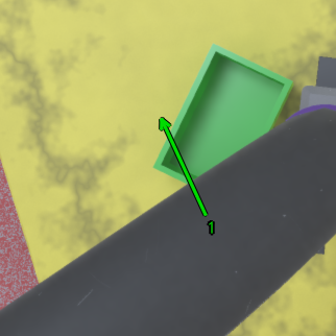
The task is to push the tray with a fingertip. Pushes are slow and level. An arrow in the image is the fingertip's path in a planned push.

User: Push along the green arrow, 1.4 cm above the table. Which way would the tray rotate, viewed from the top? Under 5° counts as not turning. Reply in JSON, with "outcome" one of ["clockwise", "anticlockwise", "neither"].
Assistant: {"outcome": "clockwise"}
